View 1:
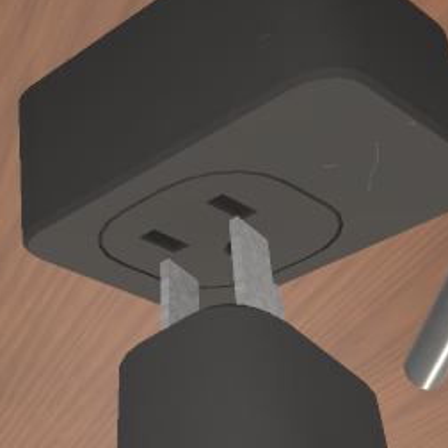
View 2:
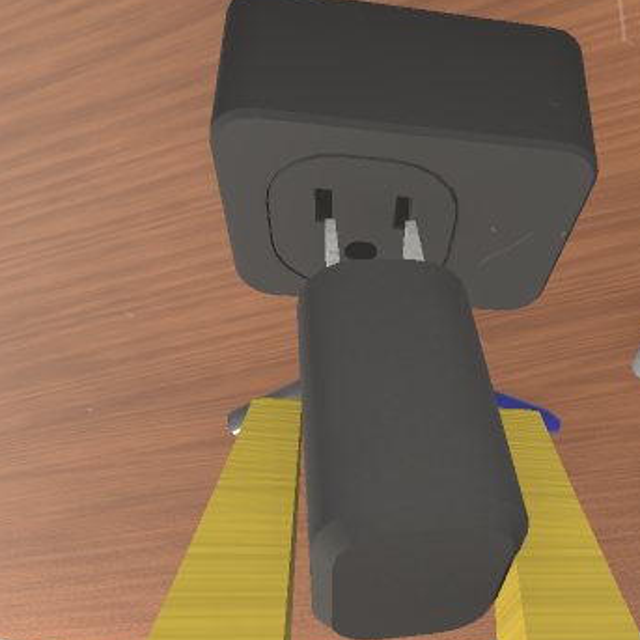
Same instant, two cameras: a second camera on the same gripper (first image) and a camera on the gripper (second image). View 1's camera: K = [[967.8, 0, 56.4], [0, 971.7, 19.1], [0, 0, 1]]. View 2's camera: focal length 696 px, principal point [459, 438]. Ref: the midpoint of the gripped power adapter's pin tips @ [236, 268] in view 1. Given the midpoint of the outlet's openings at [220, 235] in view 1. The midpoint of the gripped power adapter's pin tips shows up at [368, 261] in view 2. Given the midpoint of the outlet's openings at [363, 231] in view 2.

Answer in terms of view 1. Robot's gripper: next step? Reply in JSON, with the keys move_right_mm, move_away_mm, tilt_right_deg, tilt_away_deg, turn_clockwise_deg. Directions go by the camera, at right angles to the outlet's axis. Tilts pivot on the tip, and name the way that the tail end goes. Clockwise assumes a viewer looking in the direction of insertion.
{"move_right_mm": -1.5, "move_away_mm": -0.5, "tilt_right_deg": 4, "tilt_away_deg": 16, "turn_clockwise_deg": 0}

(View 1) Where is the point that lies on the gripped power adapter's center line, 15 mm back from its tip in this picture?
[245, 359]

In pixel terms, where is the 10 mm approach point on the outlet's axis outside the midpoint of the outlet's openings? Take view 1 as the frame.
[231, 300]

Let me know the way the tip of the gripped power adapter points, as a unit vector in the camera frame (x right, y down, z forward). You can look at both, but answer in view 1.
[0.08, -0.57, 0.82]

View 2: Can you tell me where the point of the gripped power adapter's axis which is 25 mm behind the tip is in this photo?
[384, 370]

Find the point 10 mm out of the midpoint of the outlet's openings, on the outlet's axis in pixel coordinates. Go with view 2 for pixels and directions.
[362, 280]

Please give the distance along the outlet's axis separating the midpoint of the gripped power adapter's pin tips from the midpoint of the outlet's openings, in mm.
5.2

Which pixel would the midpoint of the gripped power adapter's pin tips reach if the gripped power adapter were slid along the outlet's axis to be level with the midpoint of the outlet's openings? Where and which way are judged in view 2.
[368, 236]

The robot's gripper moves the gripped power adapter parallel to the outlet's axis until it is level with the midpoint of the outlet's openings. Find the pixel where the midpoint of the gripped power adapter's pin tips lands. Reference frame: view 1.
[230, 235]
